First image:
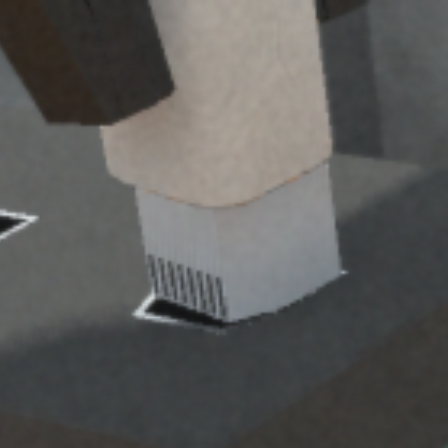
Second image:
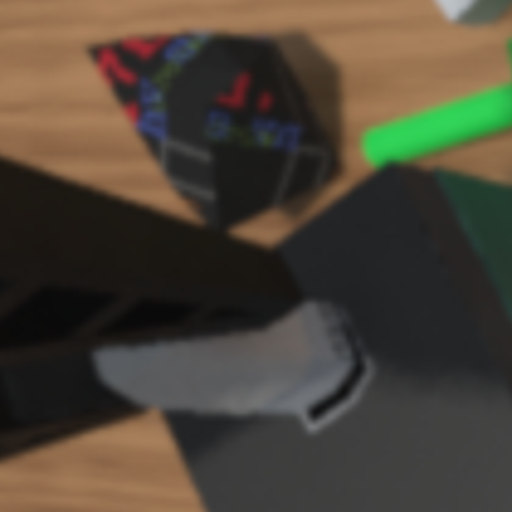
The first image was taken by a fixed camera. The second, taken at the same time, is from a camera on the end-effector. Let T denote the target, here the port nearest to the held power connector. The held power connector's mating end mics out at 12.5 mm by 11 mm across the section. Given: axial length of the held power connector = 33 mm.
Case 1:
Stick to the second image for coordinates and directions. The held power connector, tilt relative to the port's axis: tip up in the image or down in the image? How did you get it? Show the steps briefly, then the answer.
Tip at (315, 353)
20 mm back along its center line: (208, 339)
If it were straight, that would be at (216, 354)
The difference has a component of 14.7 px up in the image
At about 8.15 px/mm, that's 14.7 / 8.15 = 1.8 mm
Its rear end leans asin(1.8 / 20) = 5° that way, so its tip points down in the image
Answer: Down
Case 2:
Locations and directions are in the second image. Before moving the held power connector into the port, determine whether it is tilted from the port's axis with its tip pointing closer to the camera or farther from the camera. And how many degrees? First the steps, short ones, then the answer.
Tip at (315, 353)
20 mm back along its center line: (208, 339)
If it were straight, that would be at (216, 354)
The difference has a component of 9.6 px farther from the camera
At about 6.72 px/mm, that's 9.6 / 6.72 = 1.4 mm
Its rear end leans asin(1.4 / 20) = 4° that way, so its tip points closer to the camera
Answer: Closer, 4 degrees
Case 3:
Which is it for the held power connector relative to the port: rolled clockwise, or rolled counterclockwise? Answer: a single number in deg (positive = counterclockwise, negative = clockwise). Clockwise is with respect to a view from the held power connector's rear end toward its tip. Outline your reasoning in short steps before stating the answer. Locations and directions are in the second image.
Across its tip, its midline runs from (300, 314) to (330, 393)
Matched to the port, that would run from (299, 315) to (331, 393)
So it's rolled about 2° clockwise
Answer: -2
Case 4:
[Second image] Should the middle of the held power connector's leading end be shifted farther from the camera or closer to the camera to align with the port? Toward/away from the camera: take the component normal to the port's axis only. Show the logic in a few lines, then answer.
The second image: tip at (315, 353), port at (323, 363)
The first image: tip at (239, 284), port at (230, 292)
Let g be the gap along the axis, d the offset away from the second image's camera, and s the offset downward in the second image
s ≈ -1.3 mm
In the second image it looks 1.0 mm out along the axis: 0.58 g + 0.82 d = 1.0
In the first image it looks 0.4 mm out along the axis: 0.93 g + 0.07 d + 0.37 s = 0.4
Solving: g = 0.9 mm, d = 0.6 mm
Answer: Closer
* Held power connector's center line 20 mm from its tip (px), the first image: (204, 51)
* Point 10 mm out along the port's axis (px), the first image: (201, 177)
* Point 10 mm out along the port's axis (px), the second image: (277, 363)
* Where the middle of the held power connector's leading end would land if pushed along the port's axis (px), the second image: (319, 353)
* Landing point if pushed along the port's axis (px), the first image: (242, 295)
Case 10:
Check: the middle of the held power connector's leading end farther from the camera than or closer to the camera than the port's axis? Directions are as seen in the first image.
Closer
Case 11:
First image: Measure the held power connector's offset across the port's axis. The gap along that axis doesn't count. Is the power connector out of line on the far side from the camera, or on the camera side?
On the camera side, 1.2 mm.
